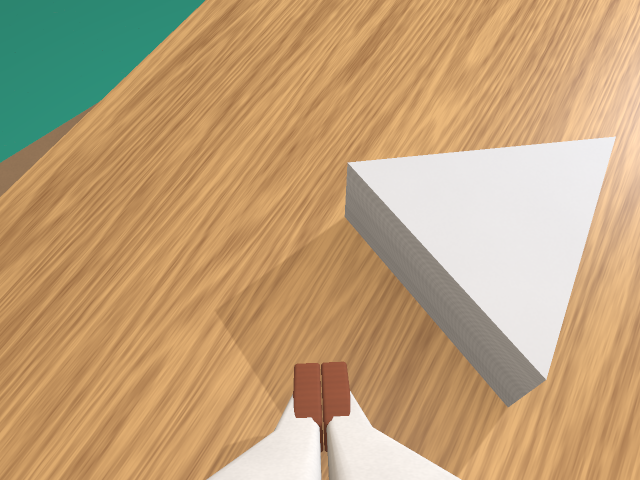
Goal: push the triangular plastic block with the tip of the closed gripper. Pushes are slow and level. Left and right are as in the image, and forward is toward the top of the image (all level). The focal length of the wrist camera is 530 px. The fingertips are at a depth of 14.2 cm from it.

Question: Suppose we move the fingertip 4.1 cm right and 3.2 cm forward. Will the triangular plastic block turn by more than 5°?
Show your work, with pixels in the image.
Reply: The push goes from (320, 375) to (457, 268).
In the image, it goes mostly right.
The center of mass is at (486, 241). Projected to the push's height, it's at (483, 246).
The push's line passes through the center of mass.
Pushing right, through the center of mass, slides it with almost no turn.
Answer: No
